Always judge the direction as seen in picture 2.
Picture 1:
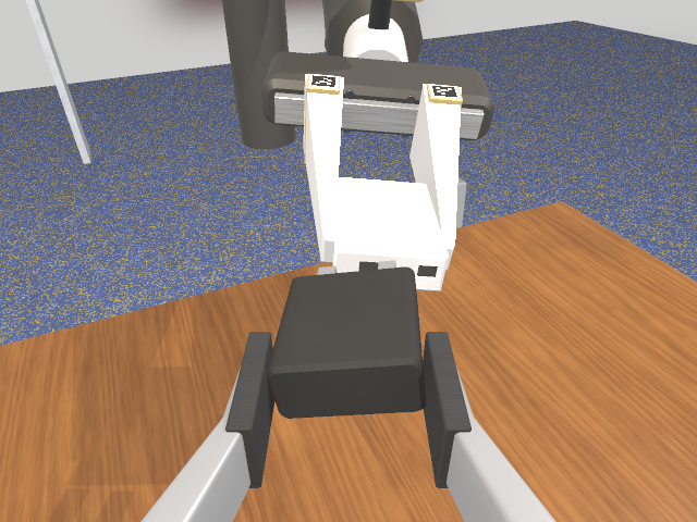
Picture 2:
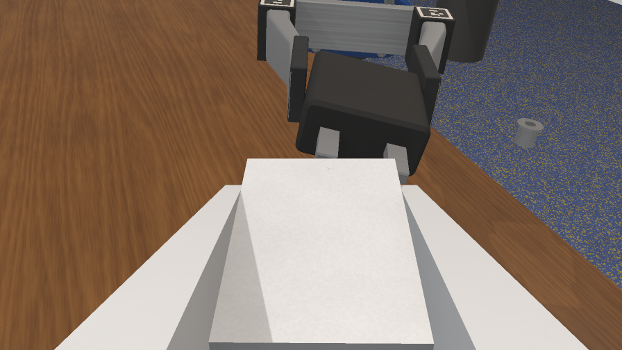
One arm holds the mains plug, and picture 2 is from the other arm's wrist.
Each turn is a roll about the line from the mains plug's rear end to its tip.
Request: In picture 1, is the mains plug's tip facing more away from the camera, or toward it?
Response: away

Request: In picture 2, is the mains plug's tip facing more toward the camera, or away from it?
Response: toward

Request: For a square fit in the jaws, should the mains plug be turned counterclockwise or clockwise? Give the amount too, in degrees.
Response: 9 degrees counterclockwise

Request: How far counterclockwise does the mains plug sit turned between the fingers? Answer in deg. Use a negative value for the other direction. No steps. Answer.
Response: -9
